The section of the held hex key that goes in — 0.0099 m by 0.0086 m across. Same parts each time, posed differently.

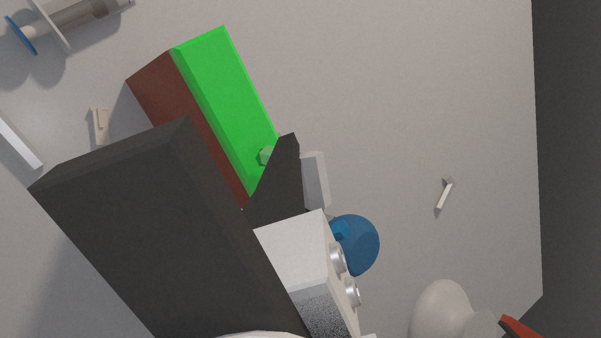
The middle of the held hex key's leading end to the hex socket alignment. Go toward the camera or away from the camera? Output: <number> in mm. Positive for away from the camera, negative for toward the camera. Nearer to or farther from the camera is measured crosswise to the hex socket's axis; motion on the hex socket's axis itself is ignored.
1.6
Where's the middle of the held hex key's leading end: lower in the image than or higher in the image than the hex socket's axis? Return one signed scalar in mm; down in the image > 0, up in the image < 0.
-1.5

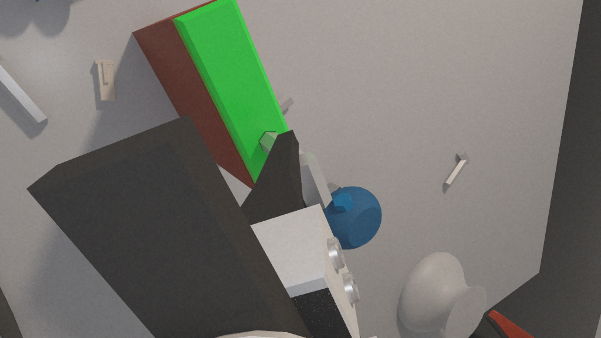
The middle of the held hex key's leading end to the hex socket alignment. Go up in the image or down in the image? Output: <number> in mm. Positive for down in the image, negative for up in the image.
0.0
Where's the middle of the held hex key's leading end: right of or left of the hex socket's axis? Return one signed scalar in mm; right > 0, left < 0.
0.0

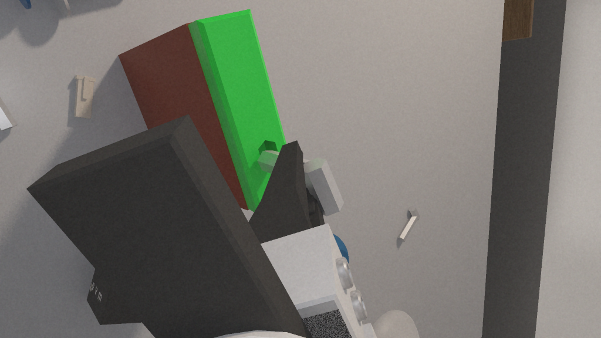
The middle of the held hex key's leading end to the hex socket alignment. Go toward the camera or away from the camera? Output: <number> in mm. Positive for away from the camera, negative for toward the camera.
0.4
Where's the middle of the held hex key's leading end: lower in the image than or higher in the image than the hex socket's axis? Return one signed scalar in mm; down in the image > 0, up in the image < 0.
4.1

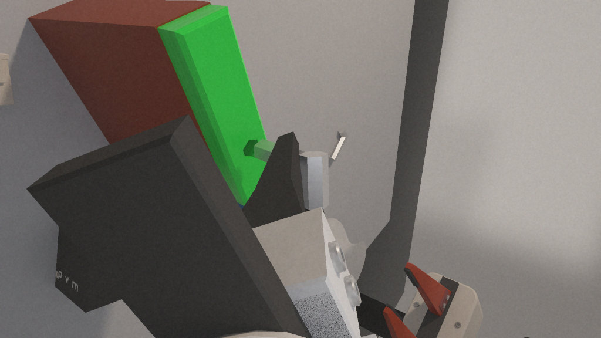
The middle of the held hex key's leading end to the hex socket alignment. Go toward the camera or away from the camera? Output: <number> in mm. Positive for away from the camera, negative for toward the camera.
1.1
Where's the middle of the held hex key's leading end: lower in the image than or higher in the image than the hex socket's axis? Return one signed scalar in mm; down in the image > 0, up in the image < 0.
-1.7

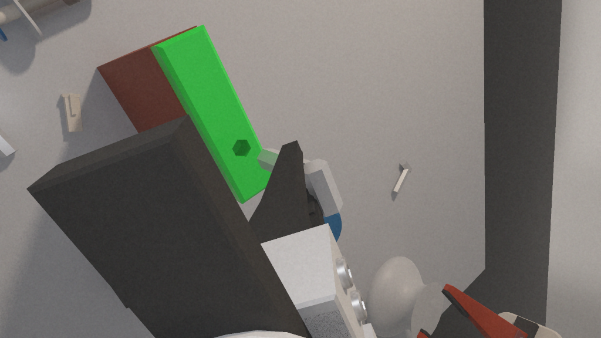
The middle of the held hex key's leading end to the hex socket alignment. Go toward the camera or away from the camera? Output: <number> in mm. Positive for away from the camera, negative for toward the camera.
0.0
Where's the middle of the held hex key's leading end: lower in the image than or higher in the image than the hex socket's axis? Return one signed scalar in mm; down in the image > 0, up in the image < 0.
0.0

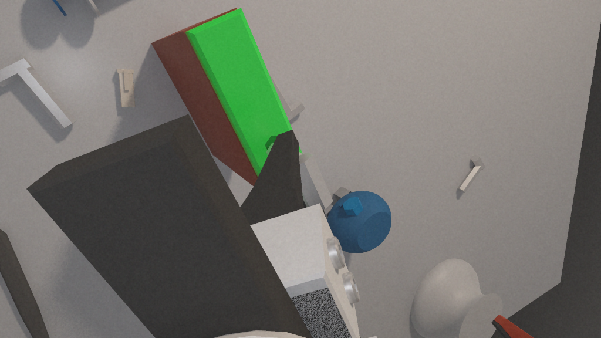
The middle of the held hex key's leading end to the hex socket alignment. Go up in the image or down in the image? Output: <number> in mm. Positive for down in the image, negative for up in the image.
-1.2
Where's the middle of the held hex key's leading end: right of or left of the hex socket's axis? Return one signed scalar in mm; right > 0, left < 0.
-1.5
